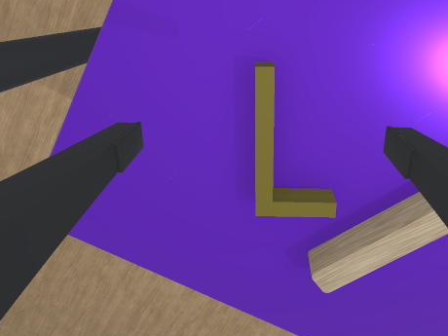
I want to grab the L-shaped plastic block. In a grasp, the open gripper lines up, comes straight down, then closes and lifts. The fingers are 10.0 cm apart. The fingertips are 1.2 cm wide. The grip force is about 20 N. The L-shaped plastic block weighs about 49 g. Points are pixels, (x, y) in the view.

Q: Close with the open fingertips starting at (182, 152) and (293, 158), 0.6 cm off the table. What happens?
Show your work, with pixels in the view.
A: Way in: clear.
The fingers overlap it by 1.2 cm from their tips.
Width at the pads: 1.5 cm
Once gripped, the pads press on it head-on.
Weight: about 49 g
Center of mass: (275, 159), 1.0 cm horizontally from the middle of where it's gripped
The pads can hold that.
Answer: It's held firmly, and lifts cleanly.
